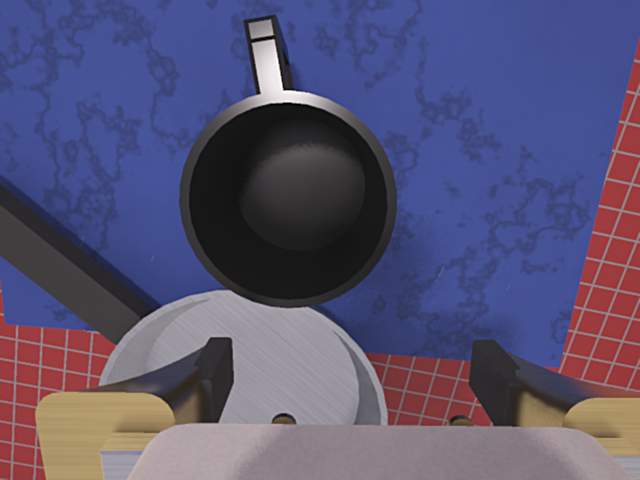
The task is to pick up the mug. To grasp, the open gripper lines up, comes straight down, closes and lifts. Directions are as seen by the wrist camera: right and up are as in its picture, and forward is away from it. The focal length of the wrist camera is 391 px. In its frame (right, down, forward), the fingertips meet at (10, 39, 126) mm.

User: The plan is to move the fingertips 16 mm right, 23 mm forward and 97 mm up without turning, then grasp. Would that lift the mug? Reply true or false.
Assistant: false

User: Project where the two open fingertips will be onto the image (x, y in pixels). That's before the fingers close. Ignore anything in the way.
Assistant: (288, 86) and (488, 88)

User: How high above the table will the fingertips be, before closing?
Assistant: 60 mm

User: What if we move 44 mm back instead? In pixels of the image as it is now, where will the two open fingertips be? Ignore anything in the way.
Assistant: (187, 425) and (551, 429)

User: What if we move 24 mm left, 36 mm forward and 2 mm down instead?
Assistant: (194, 338) and (378, 340)

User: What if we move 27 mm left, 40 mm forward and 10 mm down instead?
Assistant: (191, 354) and (370, 356)
